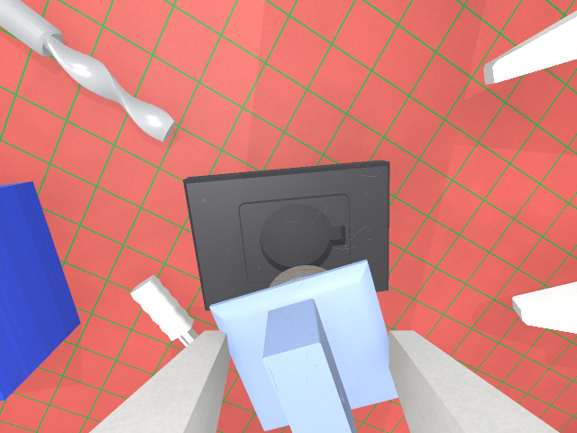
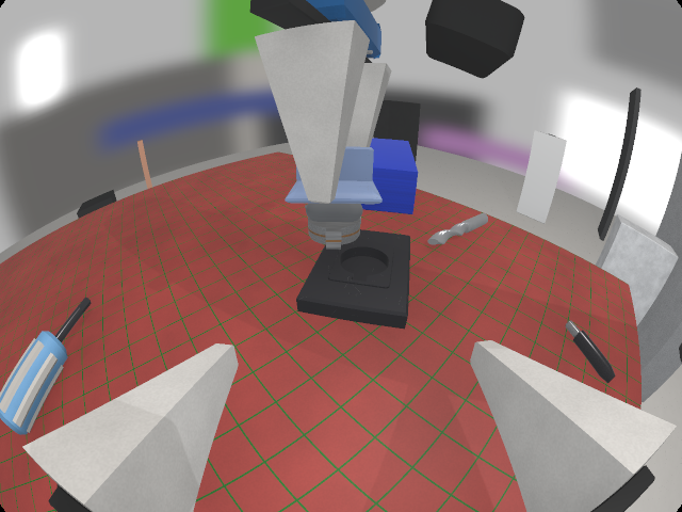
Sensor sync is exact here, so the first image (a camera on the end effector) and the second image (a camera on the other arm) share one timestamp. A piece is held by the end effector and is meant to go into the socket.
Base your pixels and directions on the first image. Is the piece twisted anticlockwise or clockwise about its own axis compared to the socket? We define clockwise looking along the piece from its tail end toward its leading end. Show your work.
Across its leading end, its midline runs from (264, 312) to (348, 288)
Matched to the socket, that would run from (261, 303) to (350, 297)
So it's rolled about 13° anticlockwise
Answer: Anticlockwise
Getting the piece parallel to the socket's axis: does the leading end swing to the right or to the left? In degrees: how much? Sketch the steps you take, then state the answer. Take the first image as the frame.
Leading end at (305, 300)
30 mm back along its center line: (311, 359)
If it were straight, that would be at (320, 358)
The difference has a component of 8.3 px to the left
At about 3.68 px/mm, that's 8.3 / 3.68 = 2.3 mm
Its tail end leans asin(2.3 / 30) = 4° that way, so its leading end points to the right
Answer: Left, 4 degrees
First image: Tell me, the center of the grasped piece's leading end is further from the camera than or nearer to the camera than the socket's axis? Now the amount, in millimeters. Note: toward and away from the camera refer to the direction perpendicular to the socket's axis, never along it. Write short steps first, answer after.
The first image: leading end at (305, 300), socket at (297, 240)
The second image: leading end at (334, 234), socket at (364, 260)
Let g be the gap along the axis, d the offset away from the first image's camera, and s the offset to the right in the first image
s ≈ -2.9 mm
In the first image it looks 22.0 mm out along the axis: 0.35 g + 0.94 d + 0.03 s = 22.0
In the second image it looks 13.7 mm out along the axis: 0.83 g - 0.03 d - 0.56 s = 13.7
Solving: g = 15.2 mm, d = 17.8 mm
Answer: Further, 17.8 mm
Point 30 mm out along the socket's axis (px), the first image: (307, 272)
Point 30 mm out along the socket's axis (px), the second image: (366, 213)
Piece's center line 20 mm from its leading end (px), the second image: (334, 200)
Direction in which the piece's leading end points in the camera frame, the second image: [-0.01, 0.87, 0.49]
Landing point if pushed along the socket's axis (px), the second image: (334, 256)
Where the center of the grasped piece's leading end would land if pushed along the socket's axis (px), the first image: (301, 281)
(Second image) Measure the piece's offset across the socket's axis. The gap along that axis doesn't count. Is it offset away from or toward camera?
Away
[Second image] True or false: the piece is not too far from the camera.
False
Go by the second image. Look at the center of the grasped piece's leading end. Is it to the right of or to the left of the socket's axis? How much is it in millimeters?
Left, 17.8 mm
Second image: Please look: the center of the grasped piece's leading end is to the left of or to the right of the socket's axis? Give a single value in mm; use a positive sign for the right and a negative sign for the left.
-17.8
